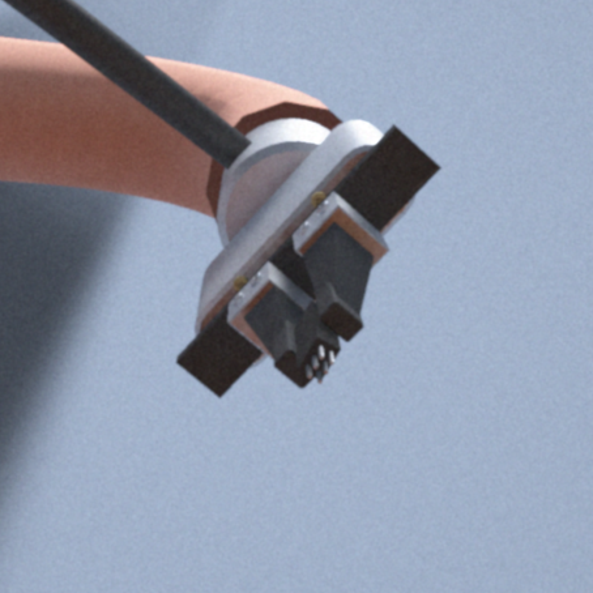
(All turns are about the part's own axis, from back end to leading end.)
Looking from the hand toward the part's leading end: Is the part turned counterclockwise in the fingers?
No
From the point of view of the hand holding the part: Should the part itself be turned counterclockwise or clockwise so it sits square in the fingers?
Counterclockwise
